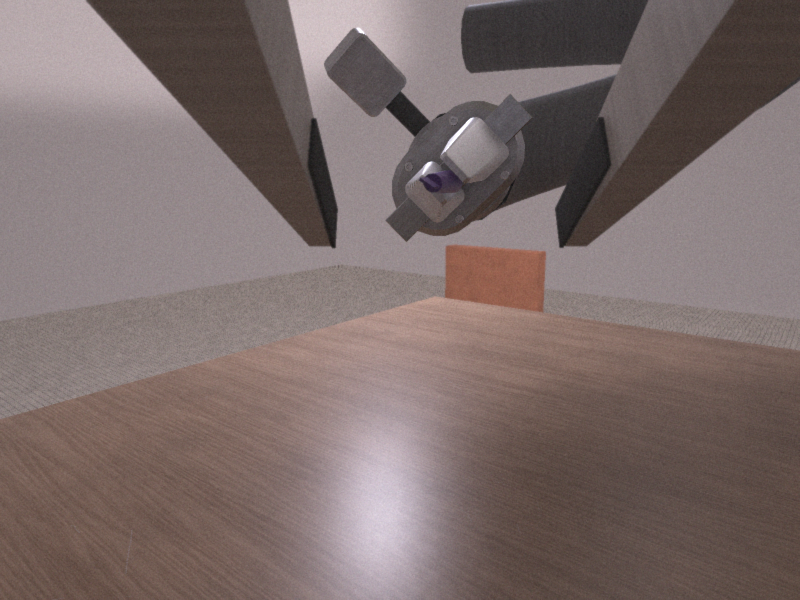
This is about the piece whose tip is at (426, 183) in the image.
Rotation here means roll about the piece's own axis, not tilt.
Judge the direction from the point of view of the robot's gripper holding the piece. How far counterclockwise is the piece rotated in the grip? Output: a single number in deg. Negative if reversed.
-11
